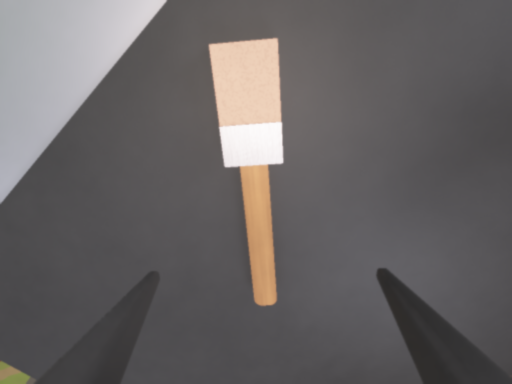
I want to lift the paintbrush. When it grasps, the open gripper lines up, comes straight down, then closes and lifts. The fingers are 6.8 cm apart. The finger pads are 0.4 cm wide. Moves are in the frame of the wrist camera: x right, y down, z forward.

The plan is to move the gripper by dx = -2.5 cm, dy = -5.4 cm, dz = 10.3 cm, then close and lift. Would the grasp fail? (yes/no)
yes

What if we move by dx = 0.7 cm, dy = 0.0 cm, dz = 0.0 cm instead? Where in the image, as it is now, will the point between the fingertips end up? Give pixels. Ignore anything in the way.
[289, 274]

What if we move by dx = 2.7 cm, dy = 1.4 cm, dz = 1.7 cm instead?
[338, 299]

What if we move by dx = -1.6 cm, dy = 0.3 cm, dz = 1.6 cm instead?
[220, 268]
